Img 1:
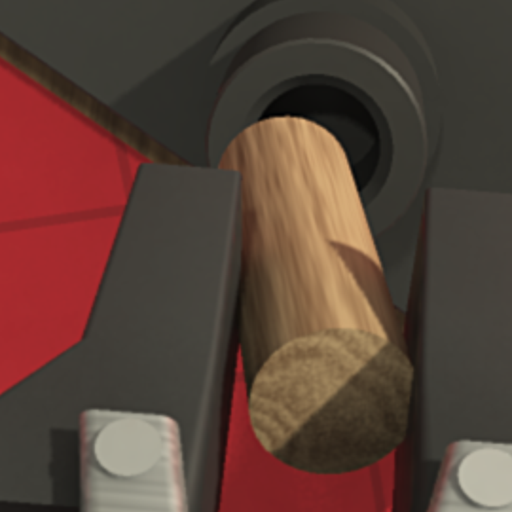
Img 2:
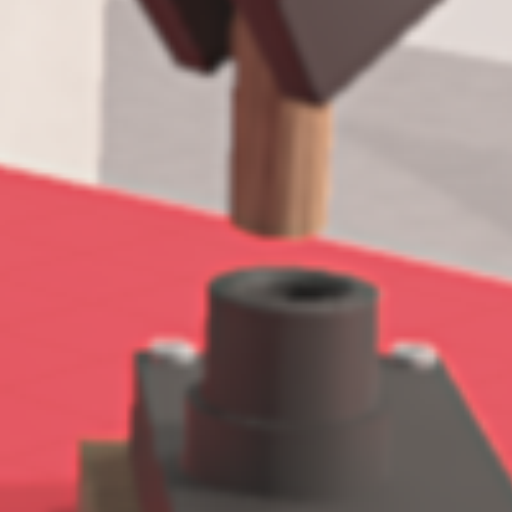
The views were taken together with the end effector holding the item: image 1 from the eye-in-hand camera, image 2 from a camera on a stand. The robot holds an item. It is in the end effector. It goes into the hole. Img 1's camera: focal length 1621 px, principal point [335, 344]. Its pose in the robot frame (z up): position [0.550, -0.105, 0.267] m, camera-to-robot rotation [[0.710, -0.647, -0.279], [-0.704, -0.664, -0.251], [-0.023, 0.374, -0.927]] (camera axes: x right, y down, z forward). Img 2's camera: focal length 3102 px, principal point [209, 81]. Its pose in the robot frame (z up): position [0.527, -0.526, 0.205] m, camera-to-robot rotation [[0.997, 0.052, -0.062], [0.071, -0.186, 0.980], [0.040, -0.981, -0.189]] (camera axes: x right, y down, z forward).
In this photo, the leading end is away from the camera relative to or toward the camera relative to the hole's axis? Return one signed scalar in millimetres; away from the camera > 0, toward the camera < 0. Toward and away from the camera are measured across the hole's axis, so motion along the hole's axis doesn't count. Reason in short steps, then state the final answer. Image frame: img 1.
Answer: Img 1: leading end at [283, 179], hole at [316, 150]
Img 2: leading end at [277, 220], hole at [293, 285]
Let g be the gap along the axis, d the offset away from img 1's camera, and s the offset to the right in img 1
s ≈ -2.8 mm
In img 1 it looks 3.3 mm out along the axis: 0.26 g + 0.96 d + 0.03 s = 3.3
In img 2 it looks 8.4 mm out along the axis: 0.97 g - 0.14 d - 0.21 s = 8.4
Solving: g = 8.2 mm, d = 1.3 mm
Answer: 1.3
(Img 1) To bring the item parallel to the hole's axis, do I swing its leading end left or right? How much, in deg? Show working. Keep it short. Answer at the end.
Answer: Leading end at [283, 179]
30 mm back along its center line: [316, 323]
If it were straight, that would be at [264, 280]
The difference has a component of 58.5 px right
At about 12.01 px/mm, that's 58.5 / 12.01 = 4.9 mm
Its back end leans asin(4.9 / 30) = 9° that way, so its leading end points left
Answer: Right, 9 degrees
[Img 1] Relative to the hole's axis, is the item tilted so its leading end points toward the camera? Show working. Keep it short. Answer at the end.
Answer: Leading end at [283, 179]
30 mm back along its center line: [316, 323]
If it were straight, that would be at [264, 280]
The difference has a component of 36.3 px away from the camera
At about 11.23 px/mm, that's 36.3 / 11.23 = 3.2 mm
Its back end leans asin(3.2 / 30) = 6° that way, so its leading end points toward the camera
Answer: Yes
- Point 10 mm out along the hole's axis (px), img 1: [312, 177]
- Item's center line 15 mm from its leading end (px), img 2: [281, 114]
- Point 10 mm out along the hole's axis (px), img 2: [297, 211]
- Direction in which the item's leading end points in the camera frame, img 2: [-0.03, 0.93, 0.38]
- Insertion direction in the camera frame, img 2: [-0.04, 0.98, 0.19]
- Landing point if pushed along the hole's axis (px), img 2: [274, 281]
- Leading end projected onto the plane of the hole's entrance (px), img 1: [287, 157]
